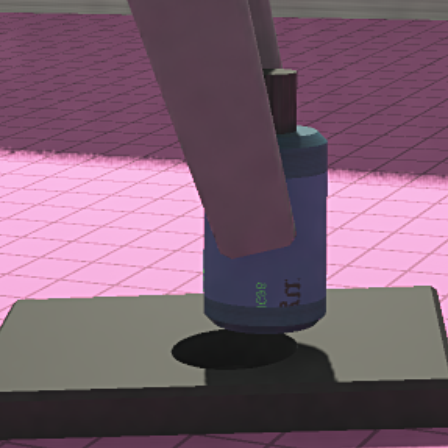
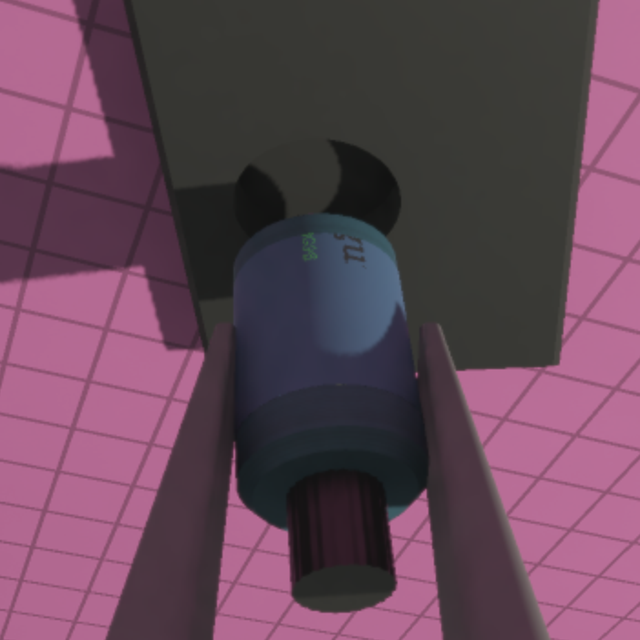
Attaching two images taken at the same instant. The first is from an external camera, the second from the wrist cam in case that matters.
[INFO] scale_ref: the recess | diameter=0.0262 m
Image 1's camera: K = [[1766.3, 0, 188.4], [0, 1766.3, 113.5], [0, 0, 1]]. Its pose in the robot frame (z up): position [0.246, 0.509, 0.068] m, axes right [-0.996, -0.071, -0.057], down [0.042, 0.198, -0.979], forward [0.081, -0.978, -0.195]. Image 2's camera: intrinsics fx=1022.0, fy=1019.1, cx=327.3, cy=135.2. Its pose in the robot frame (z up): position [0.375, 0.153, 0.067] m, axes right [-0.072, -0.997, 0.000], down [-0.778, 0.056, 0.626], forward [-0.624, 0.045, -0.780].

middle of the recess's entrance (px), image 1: (234, 348)
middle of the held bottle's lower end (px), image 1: (264, 321)
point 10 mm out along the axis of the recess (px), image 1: (231, 301)
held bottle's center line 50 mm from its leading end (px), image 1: (265, 78)
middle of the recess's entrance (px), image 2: (317, 203)
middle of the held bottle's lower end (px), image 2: (314, 261)
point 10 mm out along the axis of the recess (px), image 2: (316, 249)
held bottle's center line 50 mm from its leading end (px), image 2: (343, 578)
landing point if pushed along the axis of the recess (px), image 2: (314, 234)
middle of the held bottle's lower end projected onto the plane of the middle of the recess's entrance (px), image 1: (265, 348)
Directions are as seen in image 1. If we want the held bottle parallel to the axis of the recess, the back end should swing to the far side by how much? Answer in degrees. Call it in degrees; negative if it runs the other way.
-4
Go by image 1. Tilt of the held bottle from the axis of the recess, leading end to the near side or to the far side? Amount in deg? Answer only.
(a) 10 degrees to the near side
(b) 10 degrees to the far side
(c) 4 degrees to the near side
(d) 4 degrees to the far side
c
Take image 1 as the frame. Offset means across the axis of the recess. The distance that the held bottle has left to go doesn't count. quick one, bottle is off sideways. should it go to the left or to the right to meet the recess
to the left
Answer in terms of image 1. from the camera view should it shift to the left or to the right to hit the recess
to the left
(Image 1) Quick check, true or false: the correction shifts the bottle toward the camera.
False
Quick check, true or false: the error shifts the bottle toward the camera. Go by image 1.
True
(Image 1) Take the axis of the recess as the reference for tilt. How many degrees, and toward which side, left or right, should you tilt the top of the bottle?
3 degrees, left
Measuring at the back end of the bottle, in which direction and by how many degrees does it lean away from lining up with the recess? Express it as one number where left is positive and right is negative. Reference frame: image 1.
-3°
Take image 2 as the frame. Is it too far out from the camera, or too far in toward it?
Too far out from the camera, 6.6 mm.
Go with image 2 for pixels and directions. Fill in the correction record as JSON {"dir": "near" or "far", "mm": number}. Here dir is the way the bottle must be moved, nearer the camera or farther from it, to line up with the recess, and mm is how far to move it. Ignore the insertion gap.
{"dir": "near", "mm": 6.6}
